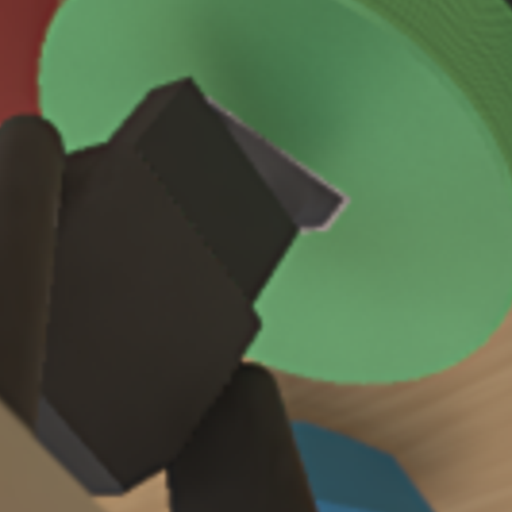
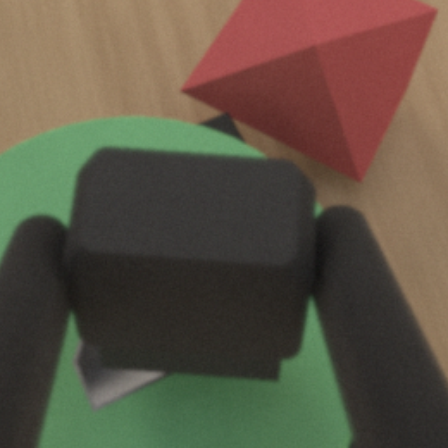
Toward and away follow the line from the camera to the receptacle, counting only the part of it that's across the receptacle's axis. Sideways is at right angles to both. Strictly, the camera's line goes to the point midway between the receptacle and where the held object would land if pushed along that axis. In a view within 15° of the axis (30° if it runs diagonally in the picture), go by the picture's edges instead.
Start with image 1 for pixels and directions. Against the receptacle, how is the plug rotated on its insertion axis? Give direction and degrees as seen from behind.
Clockwise 31°

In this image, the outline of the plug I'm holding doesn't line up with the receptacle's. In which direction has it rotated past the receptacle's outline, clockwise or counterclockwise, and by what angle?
Clockwise, 31°.

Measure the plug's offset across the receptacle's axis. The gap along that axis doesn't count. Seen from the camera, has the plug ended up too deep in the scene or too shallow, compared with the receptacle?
Too shallow

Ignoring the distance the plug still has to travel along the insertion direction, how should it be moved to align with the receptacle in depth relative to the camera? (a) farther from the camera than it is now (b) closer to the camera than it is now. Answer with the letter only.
a

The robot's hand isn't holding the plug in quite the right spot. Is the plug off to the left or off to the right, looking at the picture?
It's off to the left.

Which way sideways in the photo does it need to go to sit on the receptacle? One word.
right

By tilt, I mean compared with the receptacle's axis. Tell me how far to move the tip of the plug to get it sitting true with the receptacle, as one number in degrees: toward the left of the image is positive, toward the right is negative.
-4°

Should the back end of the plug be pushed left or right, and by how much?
Left, 4°
